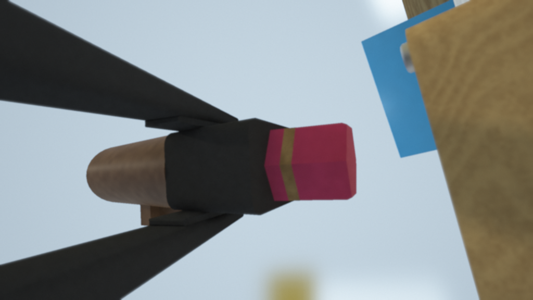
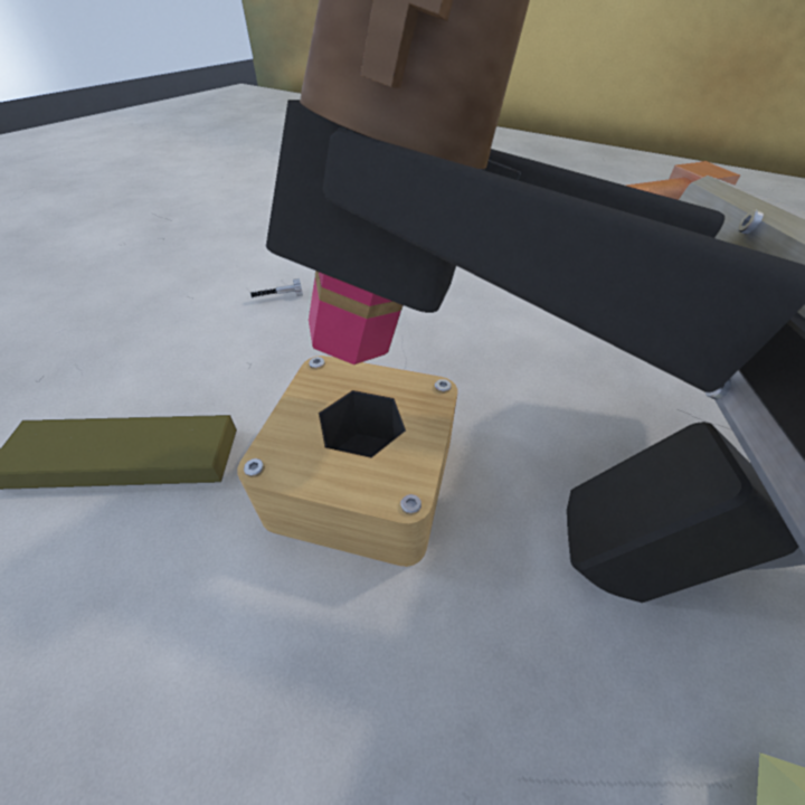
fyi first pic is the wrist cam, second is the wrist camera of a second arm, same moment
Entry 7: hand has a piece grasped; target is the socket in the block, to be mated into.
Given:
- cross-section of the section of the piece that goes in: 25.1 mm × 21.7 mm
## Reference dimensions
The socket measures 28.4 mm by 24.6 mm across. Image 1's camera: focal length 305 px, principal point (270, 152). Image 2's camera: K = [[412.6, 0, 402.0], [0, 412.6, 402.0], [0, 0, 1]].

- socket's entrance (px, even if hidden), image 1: (456, 168)
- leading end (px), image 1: (352, 160)
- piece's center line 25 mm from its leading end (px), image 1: (274, 165)
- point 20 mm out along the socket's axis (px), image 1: (372, 184)
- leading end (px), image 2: (347, 339)
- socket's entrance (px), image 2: (361, 421)
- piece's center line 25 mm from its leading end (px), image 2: (366, 257)
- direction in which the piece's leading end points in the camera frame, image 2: [-0.27, 0.73, 0.63]
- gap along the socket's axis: 25.9 mm
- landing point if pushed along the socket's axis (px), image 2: (354, 401)
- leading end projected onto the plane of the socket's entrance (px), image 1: (449, 137)
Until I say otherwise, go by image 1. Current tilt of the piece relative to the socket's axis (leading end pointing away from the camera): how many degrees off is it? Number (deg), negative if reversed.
+13
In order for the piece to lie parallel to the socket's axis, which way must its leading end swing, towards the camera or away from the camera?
towards
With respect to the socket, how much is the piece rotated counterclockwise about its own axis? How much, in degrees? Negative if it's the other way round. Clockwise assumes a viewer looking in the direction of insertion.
-2
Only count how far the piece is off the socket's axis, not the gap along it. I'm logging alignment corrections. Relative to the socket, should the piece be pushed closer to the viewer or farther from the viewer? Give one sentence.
It should be pushed closer to the viewer.
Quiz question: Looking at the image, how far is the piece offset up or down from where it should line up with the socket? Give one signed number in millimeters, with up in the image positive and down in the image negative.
+7.8 mm
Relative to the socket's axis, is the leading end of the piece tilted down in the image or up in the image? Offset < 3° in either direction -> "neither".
down
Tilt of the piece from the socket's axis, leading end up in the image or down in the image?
down
